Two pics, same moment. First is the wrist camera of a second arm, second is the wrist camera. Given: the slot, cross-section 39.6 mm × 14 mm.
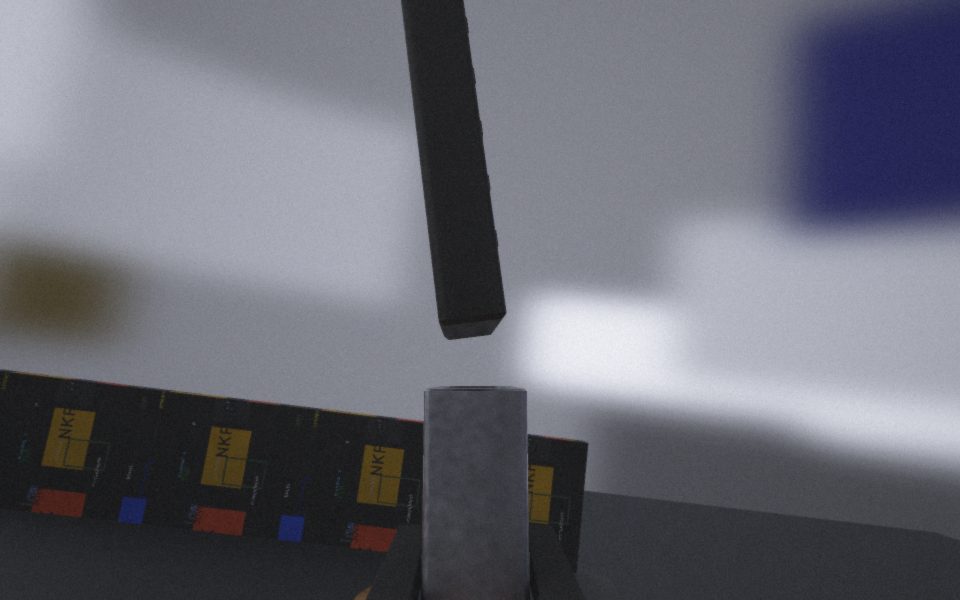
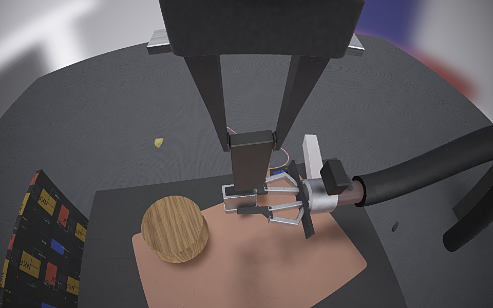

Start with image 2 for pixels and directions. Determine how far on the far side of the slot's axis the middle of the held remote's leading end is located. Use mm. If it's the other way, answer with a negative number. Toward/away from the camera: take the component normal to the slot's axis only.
0.2

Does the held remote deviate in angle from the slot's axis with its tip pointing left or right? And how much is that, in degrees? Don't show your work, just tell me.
1° left

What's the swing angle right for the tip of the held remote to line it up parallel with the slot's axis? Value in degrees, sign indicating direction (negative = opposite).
1

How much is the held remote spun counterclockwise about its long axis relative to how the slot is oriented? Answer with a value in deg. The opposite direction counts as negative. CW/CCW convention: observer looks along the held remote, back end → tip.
2

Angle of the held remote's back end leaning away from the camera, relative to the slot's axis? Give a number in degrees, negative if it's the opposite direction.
-7

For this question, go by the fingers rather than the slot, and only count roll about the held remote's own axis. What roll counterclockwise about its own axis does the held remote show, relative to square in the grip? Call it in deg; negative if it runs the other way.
7
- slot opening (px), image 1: x=475, y=387
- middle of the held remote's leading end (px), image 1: x=471, y=331
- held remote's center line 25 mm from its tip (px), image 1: x=457, y=222
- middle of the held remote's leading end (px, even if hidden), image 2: x=248, y=185
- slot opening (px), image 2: x=239, y=190
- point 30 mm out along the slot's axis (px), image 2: x=238, y=178
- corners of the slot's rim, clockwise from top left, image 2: x=224, y=187, x=253, y=184, x=254, y=192, x=225, y=196
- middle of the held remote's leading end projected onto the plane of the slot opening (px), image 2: x=248, y=189
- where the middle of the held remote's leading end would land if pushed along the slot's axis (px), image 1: x=471, y=388
